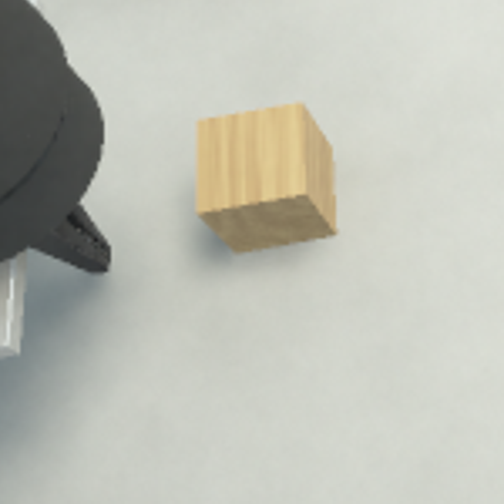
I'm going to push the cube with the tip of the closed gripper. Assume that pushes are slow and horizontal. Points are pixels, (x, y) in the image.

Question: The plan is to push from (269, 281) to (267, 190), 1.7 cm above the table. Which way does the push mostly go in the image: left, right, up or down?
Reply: up

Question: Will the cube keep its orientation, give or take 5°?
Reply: Yes.
